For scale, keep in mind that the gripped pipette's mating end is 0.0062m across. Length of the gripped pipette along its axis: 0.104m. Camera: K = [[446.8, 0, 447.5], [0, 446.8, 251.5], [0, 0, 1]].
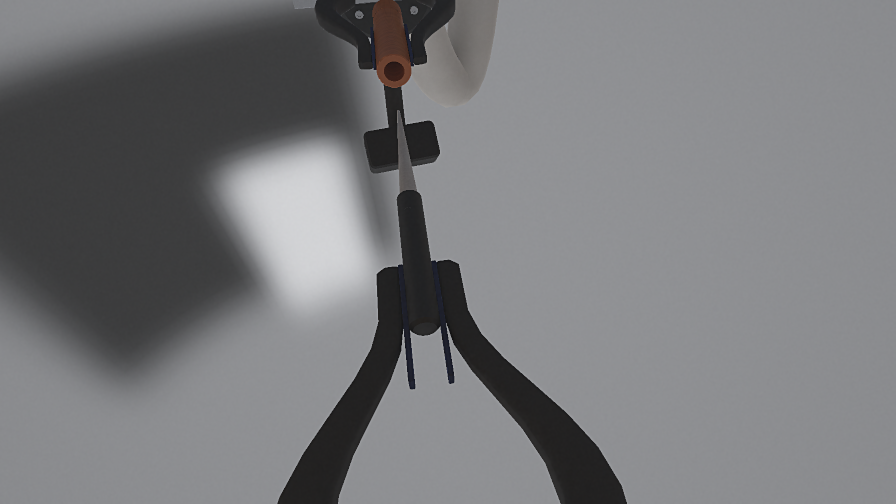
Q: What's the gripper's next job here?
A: It's lined up and straight, so guide it straight in.
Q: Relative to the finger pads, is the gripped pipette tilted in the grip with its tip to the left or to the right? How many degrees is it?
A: 0°
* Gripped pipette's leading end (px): [398, 111]
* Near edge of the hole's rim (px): [393, 61]
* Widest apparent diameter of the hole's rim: 21 px
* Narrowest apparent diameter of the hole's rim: 20 px
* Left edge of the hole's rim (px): [383, 72]
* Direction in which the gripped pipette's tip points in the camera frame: [-0.14, -0.74, 0.65]
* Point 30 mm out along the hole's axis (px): [398, 106]
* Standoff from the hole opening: 33.4 mm
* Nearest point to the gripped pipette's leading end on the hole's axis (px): [399, 110]
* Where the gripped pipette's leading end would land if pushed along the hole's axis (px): [393, 72]
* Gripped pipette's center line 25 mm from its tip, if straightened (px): [402, 147]
